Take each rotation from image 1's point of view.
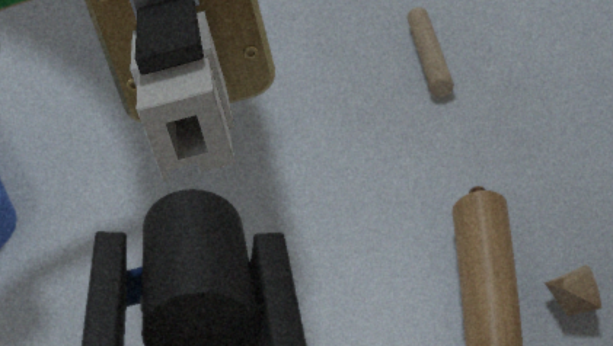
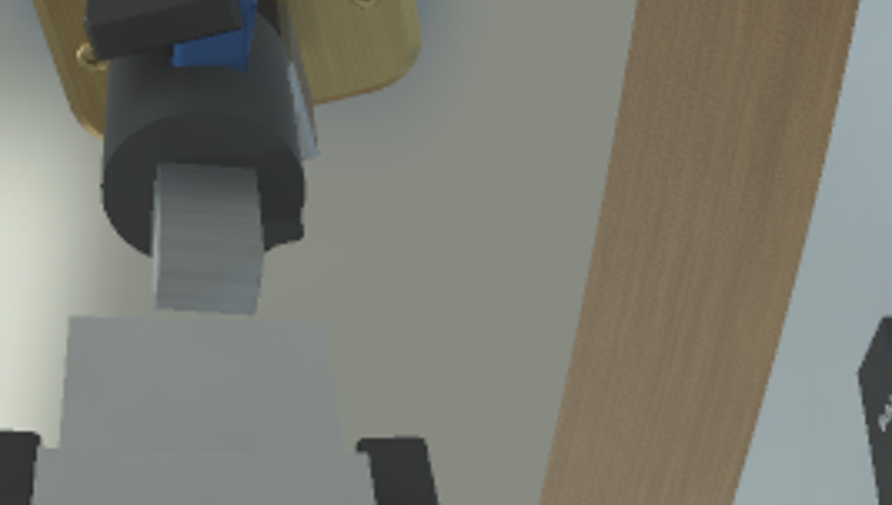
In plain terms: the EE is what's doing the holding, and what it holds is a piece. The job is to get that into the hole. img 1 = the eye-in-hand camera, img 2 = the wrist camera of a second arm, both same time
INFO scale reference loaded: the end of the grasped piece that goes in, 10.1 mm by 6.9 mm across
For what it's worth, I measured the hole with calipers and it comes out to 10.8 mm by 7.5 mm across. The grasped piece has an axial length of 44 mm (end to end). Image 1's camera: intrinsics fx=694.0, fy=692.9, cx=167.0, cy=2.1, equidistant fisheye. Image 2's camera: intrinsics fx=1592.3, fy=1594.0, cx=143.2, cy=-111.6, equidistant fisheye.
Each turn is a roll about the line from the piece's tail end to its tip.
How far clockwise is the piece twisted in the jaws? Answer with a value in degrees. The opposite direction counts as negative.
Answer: -21
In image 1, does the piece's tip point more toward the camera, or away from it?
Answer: away
